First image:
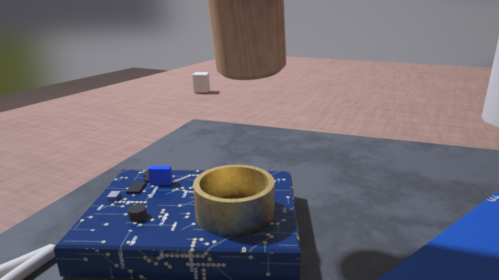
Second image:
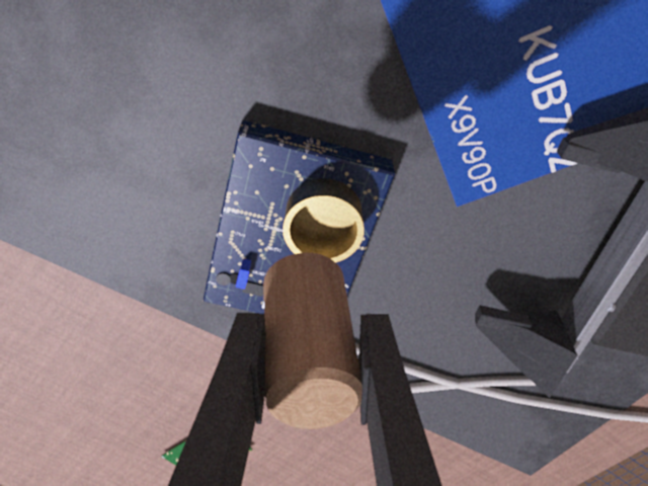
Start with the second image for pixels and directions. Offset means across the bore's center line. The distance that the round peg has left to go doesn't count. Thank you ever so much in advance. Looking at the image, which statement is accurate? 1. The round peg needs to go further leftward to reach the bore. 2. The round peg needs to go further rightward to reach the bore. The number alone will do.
2

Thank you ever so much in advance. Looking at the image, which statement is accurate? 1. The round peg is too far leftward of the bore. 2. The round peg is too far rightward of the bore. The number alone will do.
1

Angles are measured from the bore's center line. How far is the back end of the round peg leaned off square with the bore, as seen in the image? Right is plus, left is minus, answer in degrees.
6°

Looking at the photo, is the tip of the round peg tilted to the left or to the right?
To the left.

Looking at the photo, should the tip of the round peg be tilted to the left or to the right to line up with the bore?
To the right.

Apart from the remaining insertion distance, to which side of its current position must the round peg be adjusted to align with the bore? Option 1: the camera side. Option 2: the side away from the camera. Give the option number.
2

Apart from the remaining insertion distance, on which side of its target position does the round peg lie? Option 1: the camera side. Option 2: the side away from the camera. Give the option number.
1

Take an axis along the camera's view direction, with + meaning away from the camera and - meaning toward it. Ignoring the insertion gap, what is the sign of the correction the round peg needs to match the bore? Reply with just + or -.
+

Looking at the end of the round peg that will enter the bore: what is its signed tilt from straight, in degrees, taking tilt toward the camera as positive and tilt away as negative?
5°
